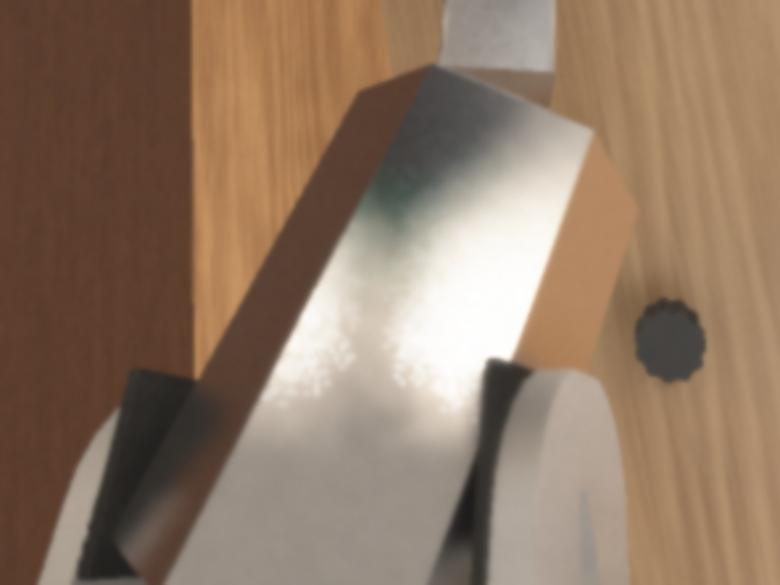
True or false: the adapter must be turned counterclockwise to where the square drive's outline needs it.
False

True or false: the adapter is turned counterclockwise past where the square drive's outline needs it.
True

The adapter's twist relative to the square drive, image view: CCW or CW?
CCW

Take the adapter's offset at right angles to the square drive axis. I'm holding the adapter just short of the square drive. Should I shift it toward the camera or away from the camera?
I should shift it away from the camera.

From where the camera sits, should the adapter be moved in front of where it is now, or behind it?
behind

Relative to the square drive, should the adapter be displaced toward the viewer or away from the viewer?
Away from the viewer

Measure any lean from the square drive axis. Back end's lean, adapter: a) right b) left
b

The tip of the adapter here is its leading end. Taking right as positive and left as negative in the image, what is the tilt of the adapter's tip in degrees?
19°

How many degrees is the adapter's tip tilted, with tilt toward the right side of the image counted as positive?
19°
